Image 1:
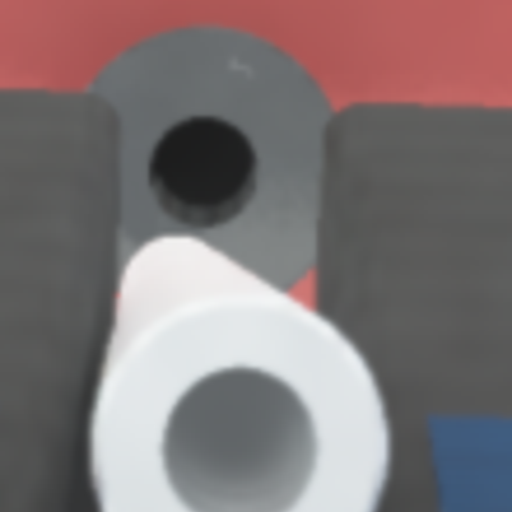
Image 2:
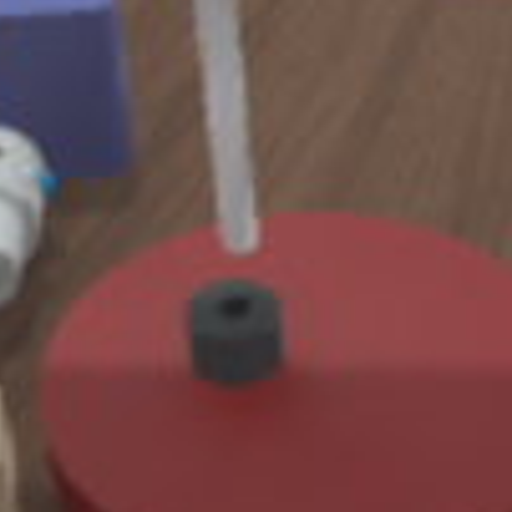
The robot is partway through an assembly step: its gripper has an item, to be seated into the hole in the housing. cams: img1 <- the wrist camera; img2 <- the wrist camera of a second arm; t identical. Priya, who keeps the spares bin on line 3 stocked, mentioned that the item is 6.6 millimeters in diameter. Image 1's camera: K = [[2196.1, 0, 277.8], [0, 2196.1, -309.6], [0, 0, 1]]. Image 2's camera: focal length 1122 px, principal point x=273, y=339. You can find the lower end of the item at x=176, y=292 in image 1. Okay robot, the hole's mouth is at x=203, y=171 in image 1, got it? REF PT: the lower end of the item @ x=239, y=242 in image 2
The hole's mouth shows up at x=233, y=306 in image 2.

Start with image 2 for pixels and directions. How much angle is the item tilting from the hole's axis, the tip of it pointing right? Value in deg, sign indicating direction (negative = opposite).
2
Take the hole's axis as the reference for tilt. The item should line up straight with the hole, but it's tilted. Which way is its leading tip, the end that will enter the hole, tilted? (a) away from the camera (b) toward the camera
a
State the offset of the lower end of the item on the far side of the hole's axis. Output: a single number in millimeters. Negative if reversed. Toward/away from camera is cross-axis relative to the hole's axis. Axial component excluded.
7
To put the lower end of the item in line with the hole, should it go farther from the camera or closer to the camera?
closer
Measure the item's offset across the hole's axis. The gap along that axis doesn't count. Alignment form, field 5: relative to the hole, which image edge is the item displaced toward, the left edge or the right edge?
Right edge
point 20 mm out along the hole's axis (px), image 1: x=203, y=190
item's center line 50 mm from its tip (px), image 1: x=197, y=343
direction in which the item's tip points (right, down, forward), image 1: [-0.06, 0.23, 0.97]
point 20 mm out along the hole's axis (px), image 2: x=227, y=220
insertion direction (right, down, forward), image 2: [0.03, 0.77, 0.64]
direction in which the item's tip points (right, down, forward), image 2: [0.06, 0.73, 0.68]
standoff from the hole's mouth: 10 mm
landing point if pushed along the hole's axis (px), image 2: x=242, y=286
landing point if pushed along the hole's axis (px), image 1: x=178, y=275
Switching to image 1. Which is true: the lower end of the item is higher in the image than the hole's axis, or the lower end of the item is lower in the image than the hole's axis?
lower
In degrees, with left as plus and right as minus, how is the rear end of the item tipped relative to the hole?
-2°
